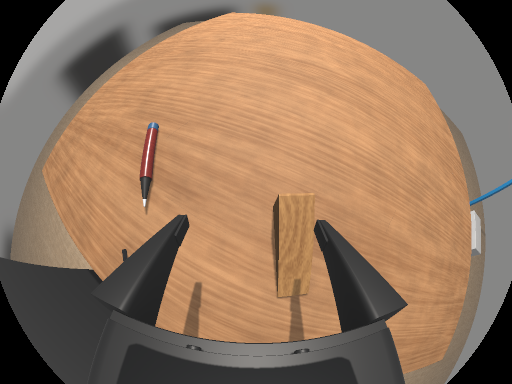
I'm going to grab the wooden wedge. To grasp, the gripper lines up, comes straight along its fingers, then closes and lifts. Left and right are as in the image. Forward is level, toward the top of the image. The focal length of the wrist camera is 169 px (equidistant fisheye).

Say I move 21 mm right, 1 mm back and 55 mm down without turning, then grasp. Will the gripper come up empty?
No.
